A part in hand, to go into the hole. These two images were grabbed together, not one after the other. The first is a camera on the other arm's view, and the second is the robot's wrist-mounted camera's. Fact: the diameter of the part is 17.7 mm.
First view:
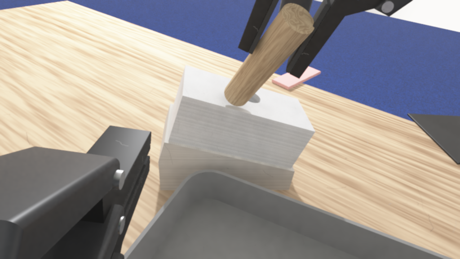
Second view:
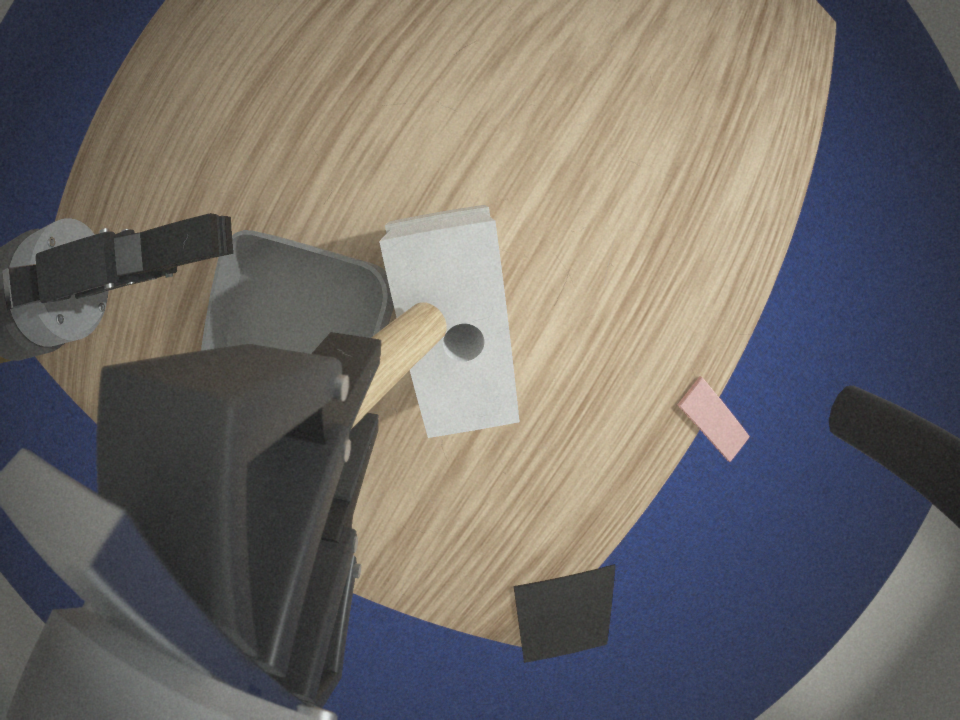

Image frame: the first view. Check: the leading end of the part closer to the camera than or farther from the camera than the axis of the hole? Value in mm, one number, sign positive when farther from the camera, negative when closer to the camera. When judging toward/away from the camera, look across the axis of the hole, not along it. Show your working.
The first view: leading end at [236, 94], hole at [249, 95]
The second view: leading end at [427, 322], hole at [463, 342]
Let g be the gap along the axis, d the offset away from the first view's camera, and s the offset to the right in the first view
s ≈ -9.0 mm
In the first view it looks -3.0 mm out along the axis: 0.91 g + 0.41 d + 0.01 s = -3.0
In the second view it looks -13.4 mm across the axis (right is positive): 0.95 d - 0.3 s = -13.4
Solving: g = 4.4 mm, d = -16.9 mm
Answer: -16.9

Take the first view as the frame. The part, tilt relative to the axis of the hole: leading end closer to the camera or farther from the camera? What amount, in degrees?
Farther, 28°

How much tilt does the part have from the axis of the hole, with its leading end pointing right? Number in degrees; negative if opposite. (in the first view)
-10

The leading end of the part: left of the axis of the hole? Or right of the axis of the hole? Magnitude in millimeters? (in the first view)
Left, 9.0 mm
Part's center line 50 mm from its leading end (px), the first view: [272, 50]
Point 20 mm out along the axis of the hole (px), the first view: [260, 72]
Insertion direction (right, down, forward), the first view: [-0.35, 0.77, 0.53]
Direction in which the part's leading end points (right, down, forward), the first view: [-0.37, 0.38, 0.85]
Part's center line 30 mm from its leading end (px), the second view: [384, 359]
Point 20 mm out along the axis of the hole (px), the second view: [467, 364]
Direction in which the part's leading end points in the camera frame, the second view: [0.39, -0.50, 0.78]
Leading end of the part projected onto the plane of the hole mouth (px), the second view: [427, 318]
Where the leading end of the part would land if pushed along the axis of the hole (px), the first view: [233, 100]

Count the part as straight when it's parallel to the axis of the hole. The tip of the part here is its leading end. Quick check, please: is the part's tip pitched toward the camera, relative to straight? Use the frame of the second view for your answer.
Yes

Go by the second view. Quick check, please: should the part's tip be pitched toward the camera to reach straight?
No

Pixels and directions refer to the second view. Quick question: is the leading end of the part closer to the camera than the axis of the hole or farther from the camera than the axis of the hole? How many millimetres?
Closer, 12.1 mm

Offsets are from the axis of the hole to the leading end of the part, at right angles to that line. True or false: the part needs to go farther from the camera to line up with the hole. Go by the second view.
True

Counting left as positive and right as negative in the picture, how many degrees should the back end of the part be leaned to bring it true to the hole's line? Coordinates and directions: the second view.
-29°

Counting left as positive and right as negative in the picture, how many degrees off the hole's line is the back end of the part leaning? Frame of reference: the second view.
29°
